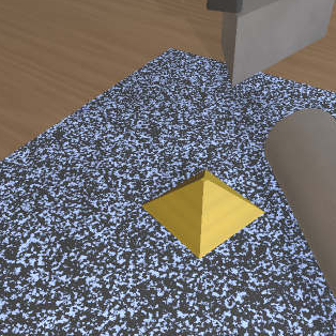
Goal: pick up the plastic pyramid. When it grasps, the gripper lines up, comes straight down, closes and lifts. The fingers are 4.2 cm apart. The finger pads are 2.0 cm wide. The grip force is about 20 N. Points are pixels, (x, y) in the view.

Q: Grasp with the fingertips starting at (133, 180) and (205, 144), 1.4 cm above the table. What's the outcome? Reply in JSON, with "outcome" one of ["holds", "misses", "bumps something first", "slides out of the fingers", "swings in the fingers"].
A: {"outcome": "misses"}
